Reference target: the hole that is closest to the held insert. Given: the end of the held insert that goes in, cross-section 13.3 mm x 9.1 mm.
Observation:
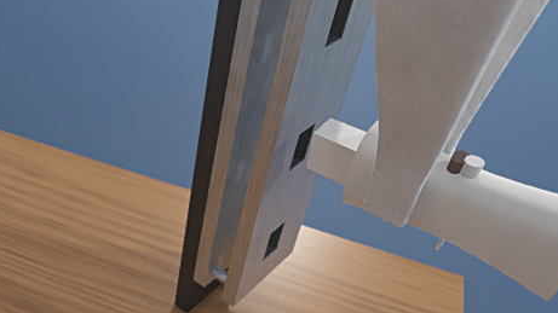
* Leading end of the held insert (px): (317, 142)
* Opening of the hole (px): (301, 147)
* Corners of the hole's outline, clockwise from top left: (299, 134), (314, 124), (303, 159), (289, 170)
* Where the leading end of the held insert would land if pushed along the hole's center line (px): (295, 133)
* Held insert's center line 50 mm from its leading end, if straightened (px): (494, 222)
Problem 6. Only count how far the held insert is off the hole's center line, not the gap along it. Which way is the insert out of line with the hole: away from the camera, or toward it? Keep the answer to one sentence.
It is out of line toward the camera.
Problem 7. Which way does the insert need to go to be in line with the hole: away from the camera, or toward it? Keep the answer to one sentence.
It needs to go away from the camera.
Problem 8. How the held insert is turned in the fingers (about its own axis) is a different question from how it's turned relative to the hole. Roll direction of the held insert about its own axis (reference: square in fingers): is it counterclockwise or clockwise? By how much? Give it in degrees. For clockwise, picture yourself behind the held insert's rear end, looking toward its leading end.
Clockwise, 6°
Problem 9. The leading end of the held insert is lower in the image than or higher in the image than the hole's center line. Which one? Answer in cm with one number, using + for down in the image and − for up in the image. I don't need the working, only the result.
-0.3
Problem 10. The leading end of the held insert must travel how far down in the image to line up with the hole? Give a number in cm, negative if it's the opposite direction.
+0.3
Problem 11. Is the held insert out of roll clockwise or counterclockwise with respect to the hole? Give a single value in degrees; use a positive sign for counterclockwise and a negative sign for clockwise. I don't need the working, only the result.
+10
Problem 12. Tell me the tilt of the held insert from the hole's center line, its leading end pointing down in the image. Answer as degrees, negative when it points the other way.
+1
